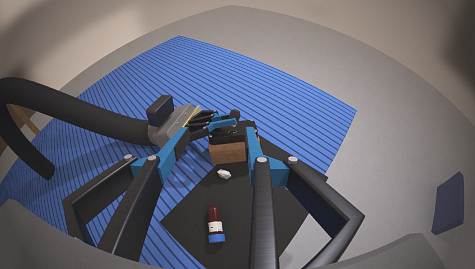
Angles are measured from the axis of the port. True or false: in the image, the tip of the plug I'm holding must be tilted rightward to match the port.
True
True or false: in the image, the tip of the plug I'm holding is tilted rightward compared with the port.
False
